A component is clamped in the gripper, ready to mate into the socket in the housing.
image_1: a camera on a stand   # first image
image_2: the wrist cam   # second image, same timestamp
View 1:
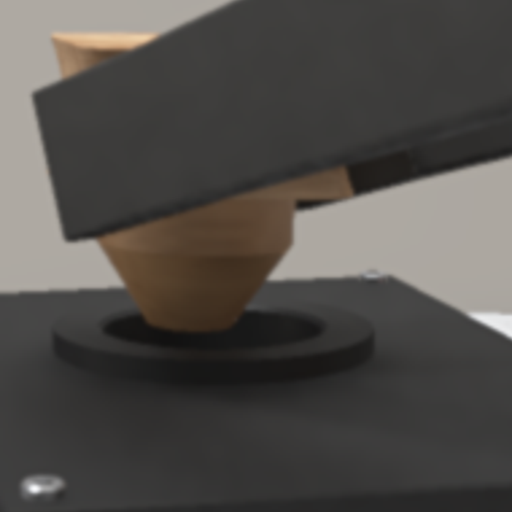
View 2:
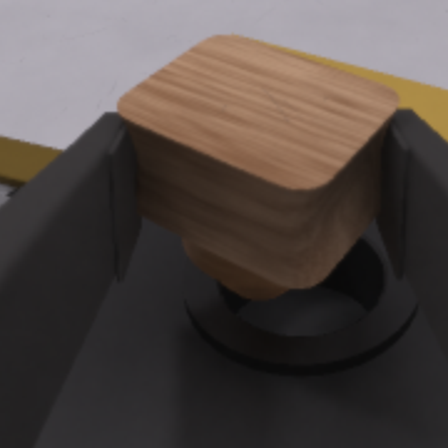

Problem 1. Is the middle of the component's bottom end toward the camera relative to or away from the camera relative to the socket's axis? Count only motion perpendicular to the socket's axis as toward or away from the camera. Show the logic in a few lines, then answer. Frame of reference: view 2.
View 2: leading end at (260, 276), socket at (302, 271)
View 1: leading end at (189, 322), socket at (211, 324)
Let g be the gap along the axis, d the offset away from view 2's camera, and s the offset to the right in view 2
s ≈ -8.5 mm
In view 2 it looks -0.9 mm out along the axis: 0.71 g + 0.7 d + 0.03 s = -0.9
In view 1 it looks 0.4 mm out along the axis: 0.98 g + 0.14 d + 0.16 s = 0.4
Solving: g = 2.3 mm, d = -3.2 mm
So: toward
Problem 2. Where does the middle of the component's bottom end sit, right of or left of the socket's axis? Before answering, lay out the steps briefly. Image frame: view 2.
Leading end at (260, 276), socket at (302, 271)
Gap along the axis ≈ 2.2 mm
Pushed straight in, it lands at (260, 284)
Its miss has a component of 42.0 px left
Scale that way ≈ 4.93 px/mm
Offset = 42.0 / 4.93 = 8.5 mm
So: left
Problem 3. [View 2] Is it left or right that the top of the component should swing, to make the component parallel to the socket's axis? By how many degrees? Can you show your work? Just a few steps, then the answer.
Leading end at (260, 276)
30 mm back along its center line: (259, 159)
If it were straight, that would be at (253, 156)
The difference has a component of 5.2 px right
At about 5.65 px/mm, that's 5.2 / 5.65 = 0.9 mm
Its top leans asin(0.9 / 30) = 2° that way, so its leading end points left
So: left, 2°
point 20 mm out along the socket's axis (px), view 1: (210, 197)
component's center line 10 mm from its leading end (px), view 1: (192, 257)
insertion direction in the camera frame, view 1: [0.03, 0.99, 0.12]
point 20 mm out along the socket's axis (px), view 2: (301, 196)
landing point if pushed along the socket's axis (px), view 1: (189, 336)
